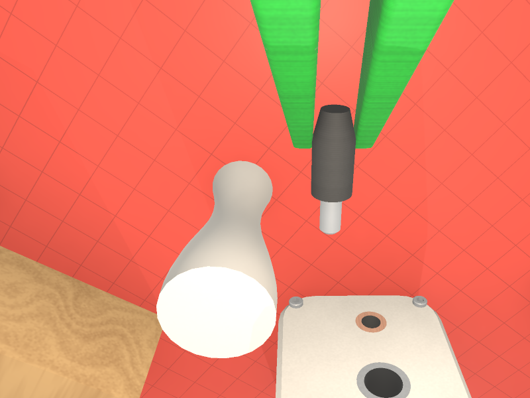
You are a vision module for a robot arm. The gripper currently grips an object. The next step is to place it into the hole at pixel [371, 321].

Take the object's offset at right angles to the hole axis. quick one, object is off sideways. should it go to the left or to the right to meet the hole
to the right
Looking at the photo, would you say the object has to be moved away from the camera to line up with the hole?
Yes
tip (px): (329, 230)
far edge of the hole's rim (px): (371, 315)
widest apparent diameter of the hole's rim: 19 px
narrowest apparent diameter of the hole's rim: 13 px
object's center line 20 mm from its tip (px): (333, 159)
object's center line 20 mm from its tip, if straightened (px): (332, 159)
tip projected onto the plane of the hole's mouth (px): (325, 331)
